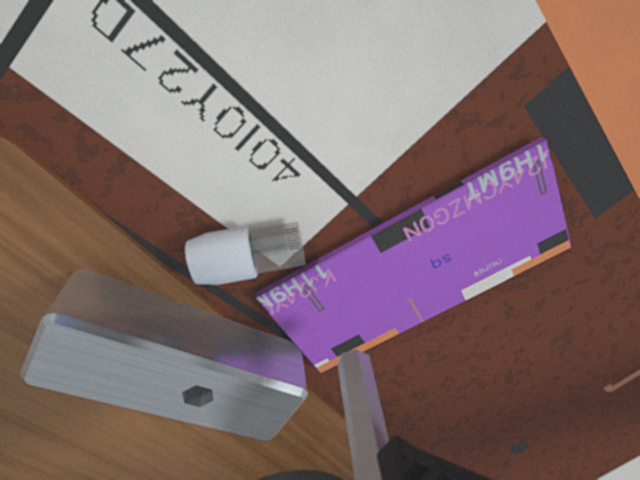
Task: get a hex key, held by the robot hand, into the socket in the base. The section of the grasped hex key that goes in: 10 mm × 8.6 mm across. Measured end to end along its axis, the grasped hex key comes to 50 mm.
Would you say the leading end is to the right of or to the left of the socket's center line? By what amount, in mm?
48 mm right
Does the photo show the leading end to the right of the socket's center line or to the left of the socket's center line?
Right
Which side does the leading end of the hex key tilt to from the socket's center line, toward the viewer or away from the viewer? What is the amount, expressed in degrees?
6 deg toward
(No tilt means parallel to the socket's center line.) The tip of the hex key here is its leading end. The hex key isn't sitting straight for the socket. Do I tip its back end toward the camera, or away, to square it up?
Toward
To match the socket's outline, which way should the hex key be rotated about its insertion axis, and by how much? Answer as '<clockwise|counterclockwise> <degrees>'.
counterclockwise 7
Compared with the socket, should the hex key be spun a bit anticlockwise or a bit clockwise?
anticlockwise
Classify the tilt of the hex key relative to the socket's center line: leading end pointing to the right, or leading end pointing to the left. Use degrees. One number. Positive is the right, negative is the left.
3
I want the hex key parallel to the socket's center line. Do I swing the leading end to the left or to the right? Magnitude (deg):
3 deg left
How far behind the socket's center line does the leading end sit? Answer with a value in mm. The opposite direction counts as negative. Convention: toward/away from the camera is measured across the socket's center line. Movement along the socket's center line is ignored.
-14
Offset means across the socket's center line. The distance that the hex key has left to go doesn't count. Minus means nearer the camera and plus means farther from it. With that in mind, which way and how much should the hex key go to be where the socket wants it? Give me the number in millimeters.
+14 mm
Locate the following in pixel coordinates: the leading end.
(352, 358)
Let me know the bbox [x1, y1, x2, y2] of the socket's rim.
[182, 385, 213, 407]
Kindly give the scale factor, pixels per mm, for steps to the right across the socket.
3.3
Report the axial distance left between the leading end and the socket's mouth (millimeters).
4
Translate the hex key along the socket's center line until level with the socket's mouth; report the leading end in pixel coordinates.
(350, 348)
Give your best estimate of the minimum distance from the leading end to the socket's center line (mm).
50
